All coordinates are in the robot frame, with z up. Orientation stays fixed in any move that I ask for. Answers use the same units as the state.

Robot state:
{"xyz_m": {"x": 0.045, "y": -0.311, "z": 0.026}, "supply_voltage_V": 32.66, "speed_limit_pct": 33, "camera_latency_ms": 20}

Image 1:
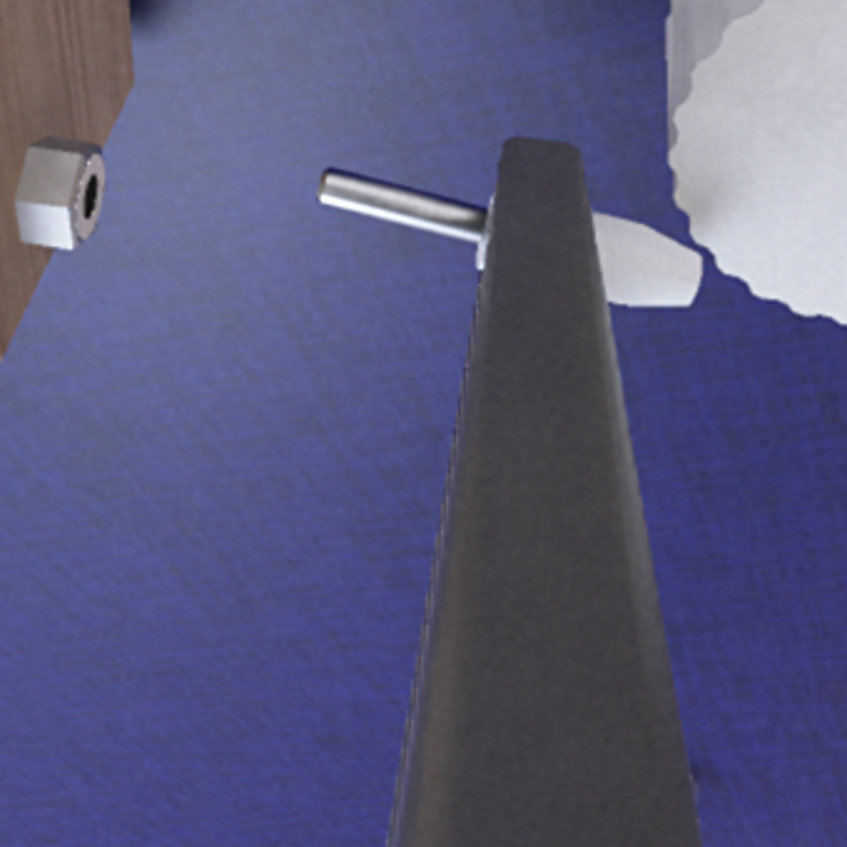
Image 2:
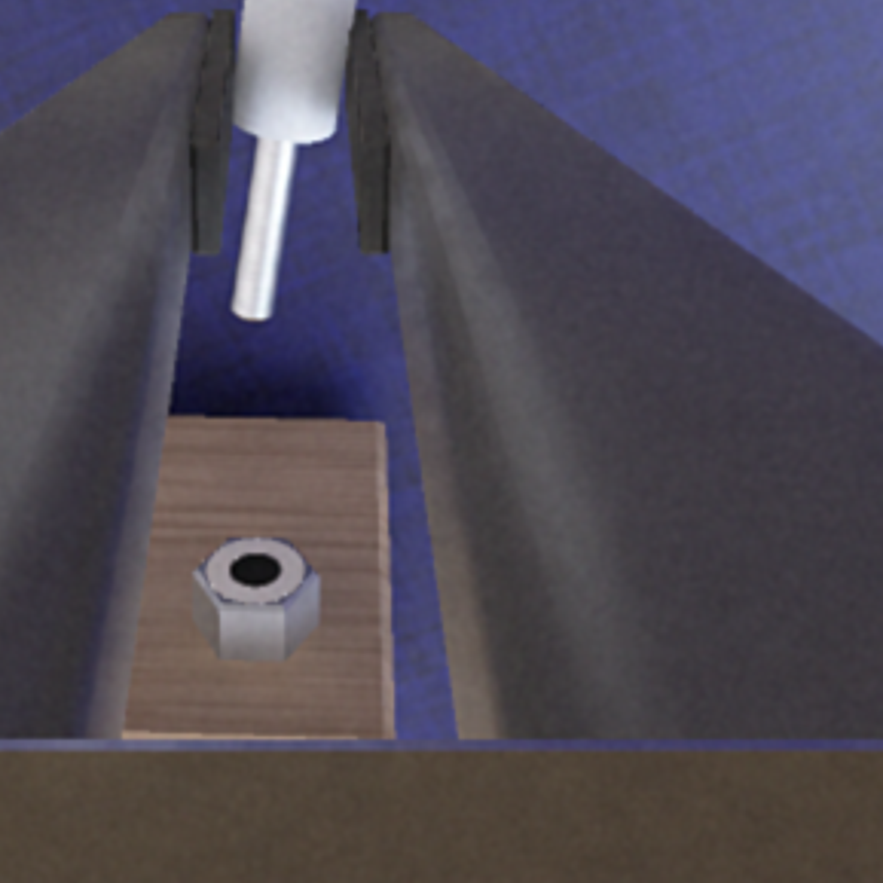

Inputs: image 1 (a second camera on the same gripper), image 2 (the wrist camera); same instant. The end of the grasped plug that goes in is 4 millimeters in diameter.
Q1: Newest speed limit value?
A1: 33%

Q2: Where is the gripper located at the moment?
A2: {"x": 0.045, "y": -0.311, "z": 0.026}
